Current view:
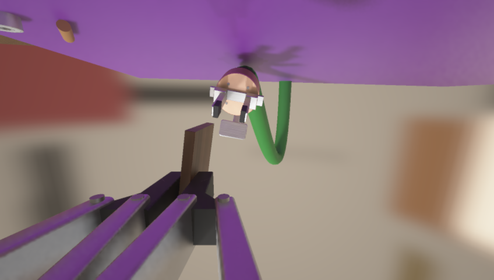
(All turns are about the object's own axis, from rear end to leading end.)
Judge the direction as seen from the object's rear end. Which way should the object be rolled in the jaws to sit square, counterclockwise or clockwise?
counterclockwise
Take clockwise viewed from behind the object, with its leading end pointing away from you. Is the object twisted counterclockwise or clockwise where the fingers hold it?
clockwise
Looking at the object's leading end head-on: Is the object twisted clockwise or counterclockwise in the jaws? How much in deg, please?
counterclockwise, 9 degrees
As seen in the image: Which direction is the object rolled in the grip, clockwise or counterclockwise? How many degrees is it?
clockwise, 9 degrees
